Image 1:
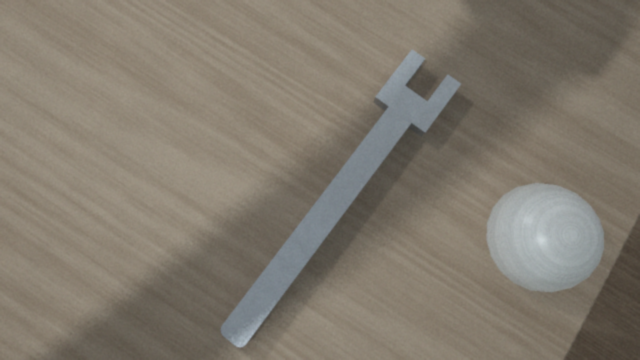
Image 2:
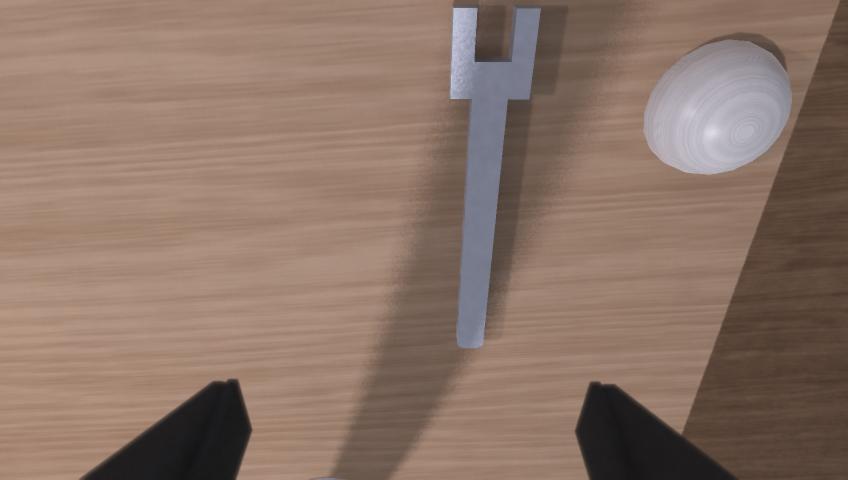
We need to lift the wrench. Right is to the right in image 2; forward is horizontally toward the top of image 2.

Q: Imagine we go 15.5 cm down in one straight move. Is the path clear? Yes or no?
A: Yes
